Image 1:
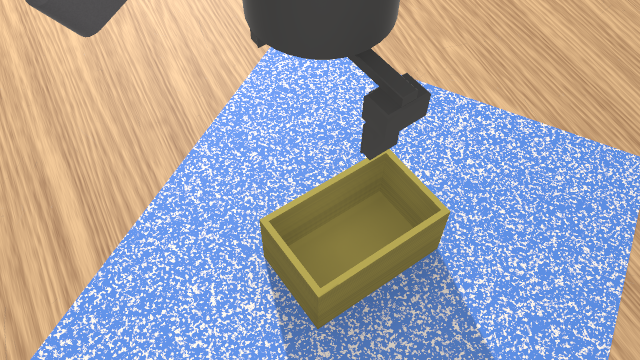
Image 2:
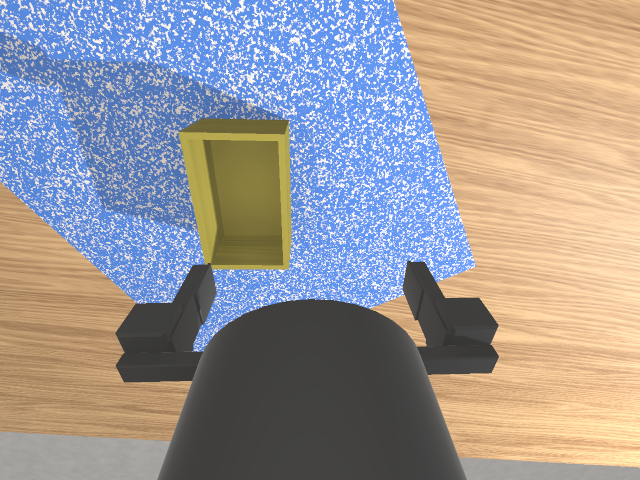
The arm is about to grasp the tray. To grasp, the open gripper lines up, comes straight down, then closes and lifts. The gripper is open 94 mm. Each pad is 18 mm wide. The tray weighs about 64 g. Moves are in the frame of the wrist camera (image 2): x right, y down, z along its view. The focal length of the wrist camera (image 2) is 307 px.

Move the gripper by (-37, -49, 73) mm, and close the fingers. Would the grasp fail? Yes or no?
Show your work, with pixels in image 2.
Open fingertips: (197, 197) and (327, 196)
Their height above the table: 24 mm
Way in: clear.
The fingers overlap it by 22 mm from their tips.
Width at the pads: 60 mm
Once gripped, the pads press on it head-on.
Weight: about 64 g
Center of mass: (247, 193), 2 mm horizontally from the middle of where it's gripped
The pads can hold that.
Answer: No
